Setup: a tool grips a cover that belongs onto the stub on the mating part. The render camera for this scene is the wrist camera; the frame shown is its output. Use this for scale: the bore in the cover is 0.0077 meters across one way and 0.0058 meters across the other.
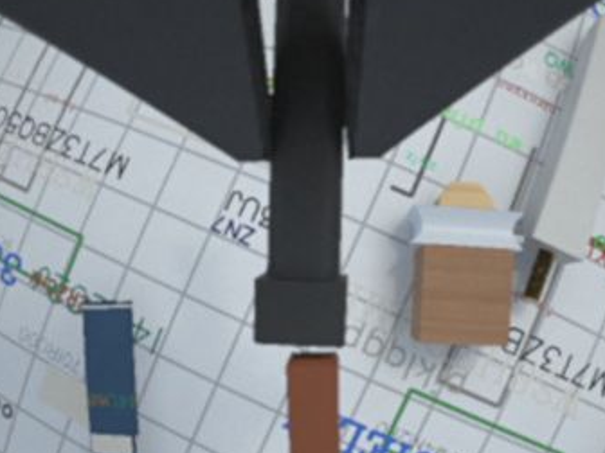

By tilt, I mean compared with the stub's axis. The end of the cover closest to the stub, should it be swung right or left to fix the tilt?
It should be swung right.
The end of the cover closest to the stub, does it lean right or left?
It leans left.
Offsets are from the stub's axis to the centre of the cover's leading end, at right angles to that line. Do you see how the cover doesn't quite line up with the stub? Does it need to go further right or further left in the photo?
It needs to go further right.
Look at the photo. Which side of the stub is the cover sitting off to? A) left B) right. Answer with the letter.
A
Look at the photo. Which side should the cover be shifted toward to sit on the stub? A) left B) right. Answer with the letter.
B
